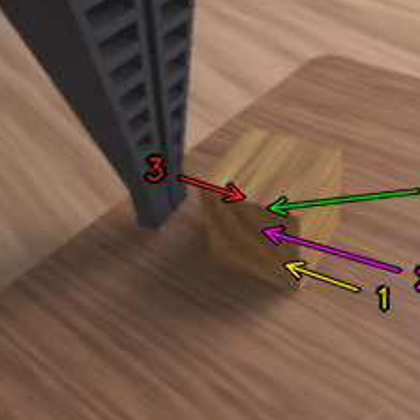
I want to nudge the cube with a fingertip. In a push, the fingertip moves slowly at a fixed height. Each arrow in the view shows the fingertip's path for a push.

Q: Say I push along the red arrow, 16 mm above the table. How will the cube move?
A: It slides along with almost no turn.
